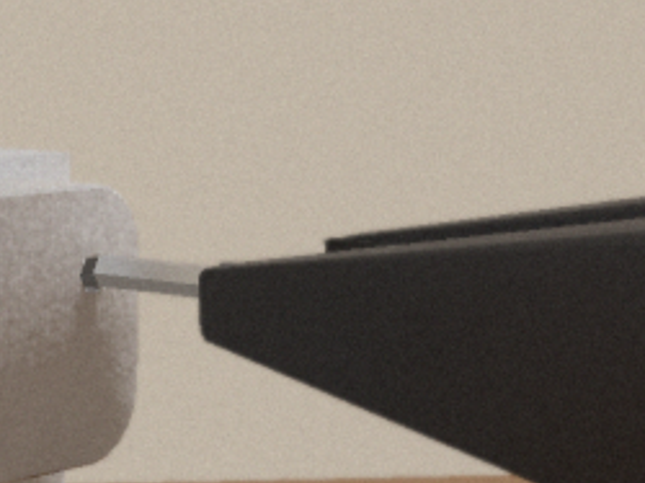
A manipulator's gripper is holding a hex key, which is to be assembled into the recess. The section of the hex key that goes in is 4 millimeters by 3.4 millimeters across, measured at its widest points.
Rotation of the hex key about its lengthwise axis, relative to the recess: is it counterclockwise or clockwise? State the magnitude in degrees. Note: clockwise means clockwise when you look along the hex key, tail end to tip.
Unclear from this view: somewhere between 15.0° clockwise and 14.0° counterclockwise. I'd look again from closer, or from another side.

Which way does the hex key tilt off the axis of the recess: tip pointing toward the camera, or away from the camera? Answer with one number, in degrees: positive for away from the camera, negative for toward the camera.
6.1

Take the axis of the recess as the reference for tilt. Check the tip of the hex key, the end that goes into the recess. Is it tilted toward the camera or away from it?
Away from it
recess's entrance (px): (93, 273)
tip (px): (103, 270)
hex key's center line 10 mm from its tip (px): (168, 277)
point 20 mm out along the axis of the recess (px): (236, 288)
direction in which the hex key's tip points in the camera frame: [-0.75, -0.07, 0.66]
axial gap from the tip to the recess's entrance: 1 mm
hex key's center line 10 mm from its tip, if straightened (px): (174, 277)
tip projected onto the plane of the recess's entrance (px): (93, 269)
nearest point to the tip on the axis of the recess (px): (103, 274)
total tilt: 6.1°
